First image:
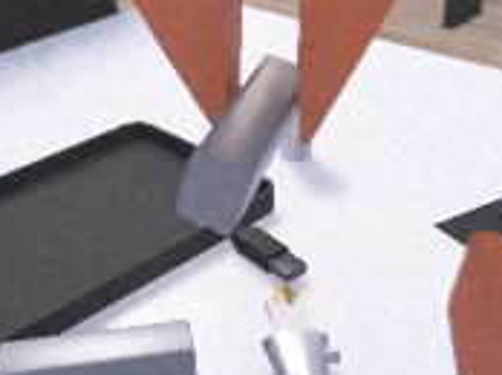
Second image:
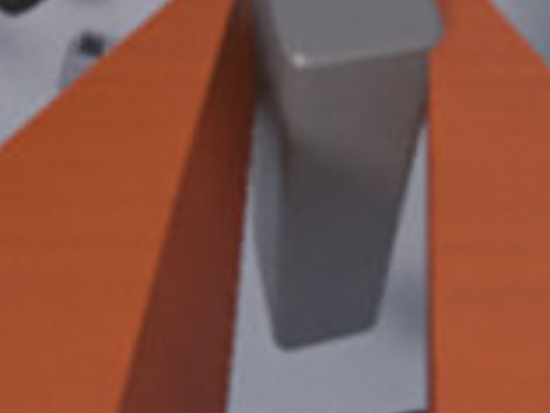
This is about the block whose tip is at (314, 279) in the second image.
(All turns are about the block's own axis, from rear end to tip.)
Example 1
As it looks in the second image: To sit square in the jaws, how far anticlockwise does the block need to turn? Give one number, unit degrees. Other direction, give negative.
-17.6
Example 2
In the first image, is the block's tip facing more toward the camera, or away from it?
Toward
